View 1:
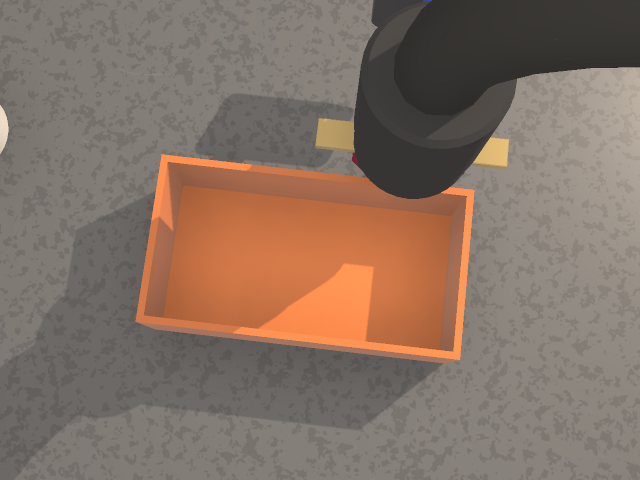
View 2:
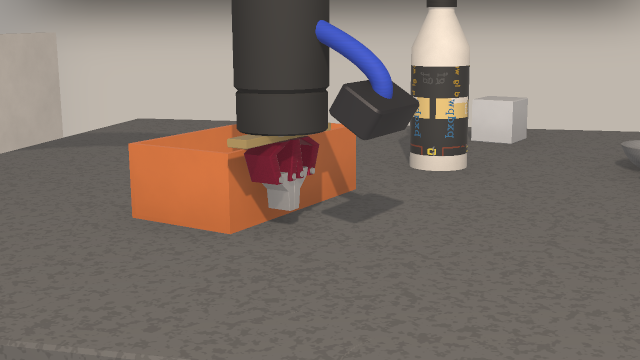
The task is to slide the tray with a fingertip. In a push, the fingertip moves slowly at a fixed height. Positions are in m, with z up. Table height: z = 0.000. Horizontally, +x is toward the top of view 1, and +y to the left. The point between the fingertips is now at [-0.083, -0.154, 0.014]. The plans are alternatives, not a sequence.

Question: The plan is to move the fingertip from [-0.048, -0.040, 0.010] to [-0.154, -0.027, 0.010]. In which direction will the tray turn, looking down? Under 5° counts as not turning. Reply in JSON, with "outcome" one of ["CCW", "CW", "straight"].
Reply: {"outcome": "CCW"}

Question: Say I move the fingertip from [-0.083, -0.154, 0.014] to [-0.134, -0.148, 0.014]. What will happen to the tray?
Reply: It slides, and turns clockwise by about 20° (seen from above).

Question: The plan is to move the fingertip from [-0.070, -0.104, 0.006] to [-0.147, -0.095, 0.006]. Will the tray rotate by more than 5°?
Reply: No

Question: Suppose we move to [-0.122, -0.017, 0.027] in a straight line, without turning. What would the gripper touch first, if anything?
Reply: The tray

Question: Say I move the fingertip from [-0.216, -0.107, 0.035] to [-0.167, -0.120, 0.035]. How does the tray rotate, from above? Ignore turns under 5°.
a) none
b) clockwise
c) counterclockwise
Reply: c

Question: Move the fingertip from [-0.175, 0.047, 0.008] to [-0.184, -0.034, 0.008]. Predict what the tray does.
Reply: It slides, and turns counterclockwise by about 15° (seen from above).

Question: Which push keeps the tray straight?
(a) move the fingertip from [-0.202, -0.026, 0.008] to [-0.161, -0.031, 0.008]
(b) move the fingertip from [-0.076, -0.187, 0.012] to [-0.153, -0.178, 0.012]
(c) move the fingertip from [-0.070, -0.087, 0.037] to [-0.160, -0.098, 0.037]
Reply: (c)
